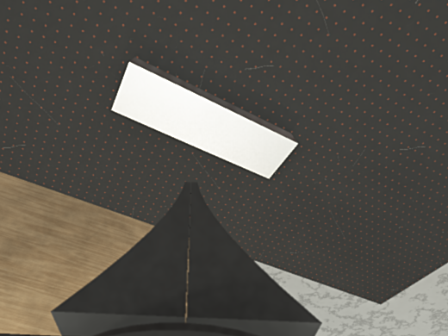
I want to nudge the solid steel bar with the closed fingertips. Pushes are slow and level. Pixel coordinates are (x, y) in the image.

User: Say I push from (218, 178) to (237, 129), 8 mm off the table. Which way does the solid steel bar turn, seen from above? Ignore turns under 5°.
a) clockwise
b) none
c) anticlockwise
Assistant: c

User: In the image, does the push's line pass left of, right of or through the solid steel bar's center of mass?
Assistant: Right of it

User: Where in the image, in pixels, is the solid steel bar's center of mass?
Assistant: (206, 122)

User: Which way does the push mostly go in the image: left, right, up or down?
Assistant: up
